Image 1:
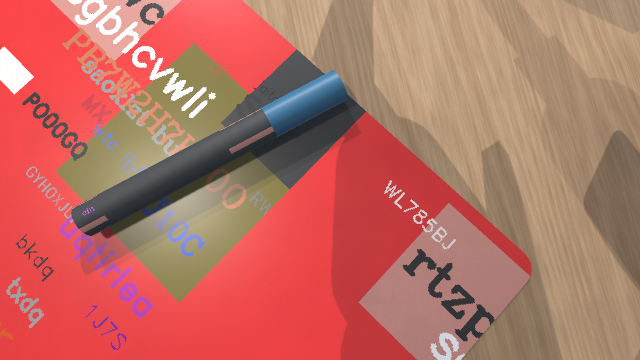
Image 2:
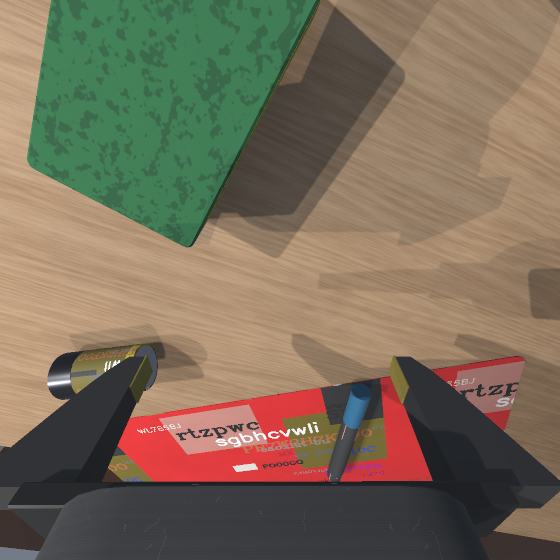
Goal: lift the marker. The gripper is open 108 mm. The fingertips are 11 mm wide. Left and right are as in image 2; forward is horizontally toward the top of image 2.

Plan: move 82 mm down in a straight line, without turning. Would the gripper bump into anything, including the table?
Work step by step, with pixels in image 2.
Path of the gripper's tip: (270, 363) to (273, 271)
Height above the table: 68 mm to -13 mm
After 70 mm, a finger hits the table at (357, 275).
Answer: Yes
